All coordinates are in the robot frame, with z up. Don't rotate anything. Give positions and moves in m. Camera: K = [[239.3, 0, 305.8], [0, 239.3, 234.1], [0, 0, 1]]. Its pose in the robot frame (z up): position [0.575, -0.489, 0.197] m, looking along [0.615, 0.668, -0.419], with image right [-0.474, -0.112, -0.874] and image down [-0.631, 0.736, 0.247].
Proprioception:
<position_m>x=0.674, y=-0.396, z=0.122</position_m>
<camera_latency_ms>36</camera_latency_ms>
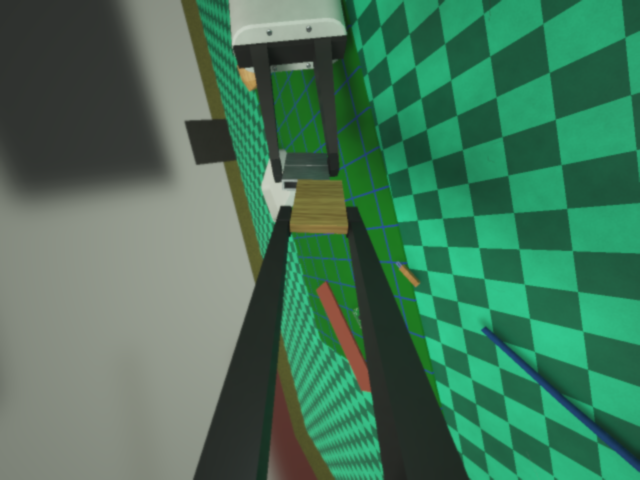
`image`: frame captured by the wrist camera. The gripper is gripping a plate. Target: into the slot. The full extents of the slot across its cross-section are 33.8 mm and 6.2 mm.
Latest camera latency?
36 ms
